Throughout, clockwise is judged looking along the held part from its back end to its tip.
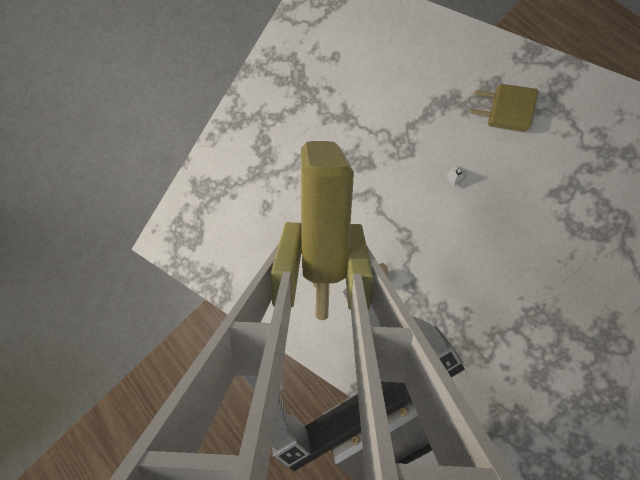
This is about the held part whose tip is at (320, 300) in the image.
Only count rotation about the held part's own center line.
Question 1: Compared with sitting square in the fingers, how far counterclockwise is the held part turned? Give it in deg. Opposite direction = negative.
5
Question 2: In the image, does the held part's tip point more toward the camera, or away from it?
Away
